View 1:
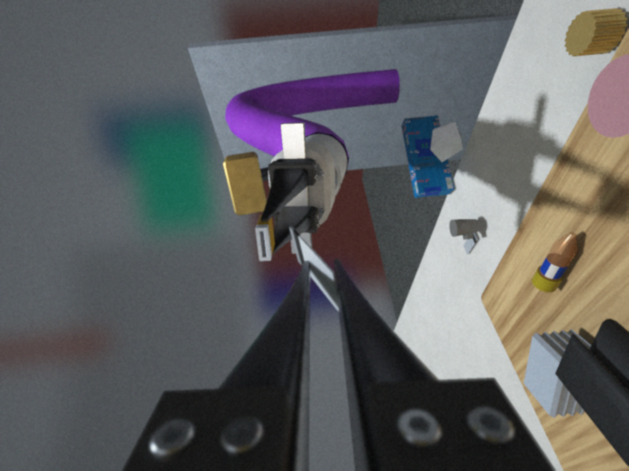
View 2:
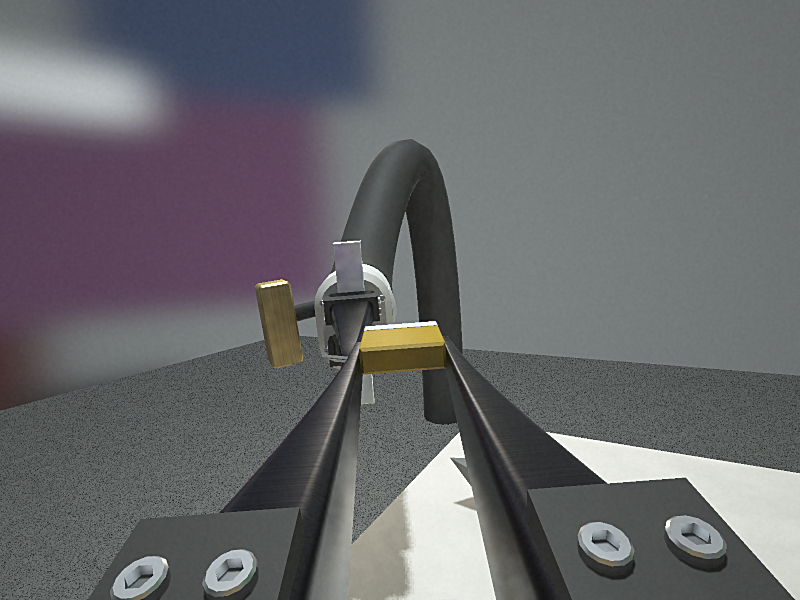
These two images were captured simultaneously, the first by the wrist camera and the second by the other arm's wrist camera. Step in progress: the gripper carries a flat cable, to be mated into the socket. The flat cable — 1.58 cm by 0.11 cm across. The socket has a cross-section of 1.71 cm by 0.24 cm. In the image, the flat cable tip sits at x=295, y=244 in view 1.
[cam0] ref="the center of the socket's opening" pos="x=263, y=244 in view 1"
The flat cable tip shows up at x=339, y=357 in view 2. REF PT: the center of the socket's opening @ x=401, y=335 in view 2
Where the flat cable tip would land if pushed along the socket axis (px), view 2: x=314, y=417
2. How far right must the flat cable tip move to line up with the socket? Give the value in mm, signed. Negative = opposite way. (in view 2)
20.2
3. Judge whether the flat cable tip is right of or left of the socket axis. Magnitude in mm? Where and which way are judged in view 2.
Left, 20.2 mm
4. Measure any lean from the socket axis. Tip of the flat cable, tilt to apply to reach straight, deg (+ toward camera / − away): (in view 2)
-21°
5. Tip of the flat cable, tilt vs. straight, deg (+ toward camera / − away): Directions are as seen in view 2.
21°
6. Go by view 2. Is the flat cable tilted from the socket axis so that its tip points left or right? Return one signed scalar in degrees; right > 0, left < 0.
-6
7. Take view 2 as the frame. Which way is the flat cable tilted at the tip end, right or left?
Left
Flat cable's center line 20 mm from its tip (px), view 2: x=344, y=359
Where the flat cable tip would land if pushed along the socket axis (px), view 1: x=300, y=196
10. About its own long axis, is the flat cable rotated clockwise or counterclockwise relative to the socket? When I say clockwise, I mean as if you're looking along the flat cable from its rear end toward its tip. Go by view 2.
Counterclockwise
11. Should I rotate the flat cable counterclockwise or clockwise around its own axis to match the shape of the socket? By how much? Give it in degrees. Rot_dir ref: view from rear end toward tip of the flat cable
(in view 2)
Clockwise, 9°
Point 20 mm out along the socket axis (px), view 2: x=400, y=320
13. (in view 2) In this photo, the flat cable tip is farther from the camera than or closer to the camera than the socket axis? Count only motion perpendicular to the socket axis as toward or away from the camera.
Farther
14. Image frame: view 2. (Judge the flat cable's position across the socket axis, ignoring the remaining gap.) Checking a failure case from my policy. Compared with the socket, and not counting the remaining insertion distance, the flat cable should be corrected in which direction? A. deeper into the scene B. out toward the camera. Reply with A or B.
B
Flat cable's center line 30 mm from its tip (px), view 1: x=324, y=279
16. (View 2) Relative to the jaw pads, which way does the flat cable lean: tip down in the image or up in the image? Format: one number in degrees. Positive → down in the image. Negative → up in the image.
-21
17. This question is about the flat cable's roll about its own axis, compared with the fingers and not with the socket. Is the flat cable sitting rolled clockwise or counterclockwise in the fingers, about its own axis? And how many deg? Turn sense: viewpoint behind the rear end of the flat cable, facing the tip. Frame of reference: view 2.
Counterclockwise, 9°
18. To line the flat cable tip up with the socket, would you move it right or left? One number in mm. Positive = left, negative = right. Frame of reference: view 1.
14.6
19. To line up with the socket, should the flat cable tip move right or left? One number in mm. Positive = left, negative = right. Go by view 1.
14.6
